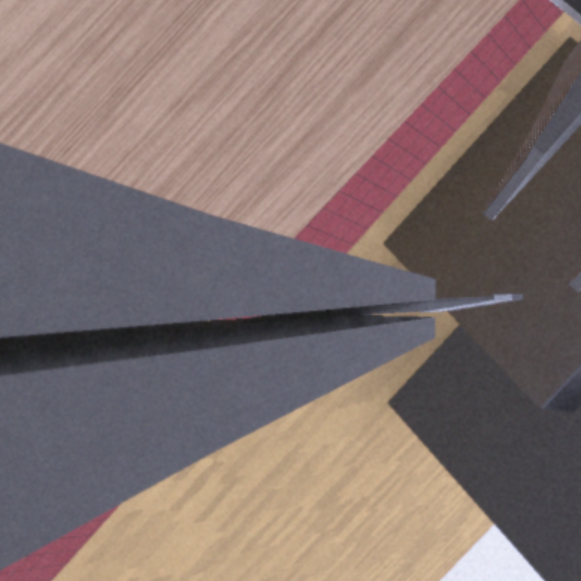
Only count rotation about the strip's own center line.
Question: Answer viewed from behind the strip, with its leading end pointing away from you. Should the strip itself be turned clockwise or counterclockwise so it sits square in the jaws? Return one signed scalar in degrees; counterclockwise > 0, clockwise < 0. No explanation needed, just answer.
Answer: -9

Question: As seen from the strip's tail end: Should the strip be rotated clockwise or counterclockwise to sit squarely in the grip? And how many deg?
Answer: Clockwise, 9°

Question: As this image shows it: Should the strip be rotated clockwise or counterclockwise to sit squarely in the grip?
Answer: Clockwise
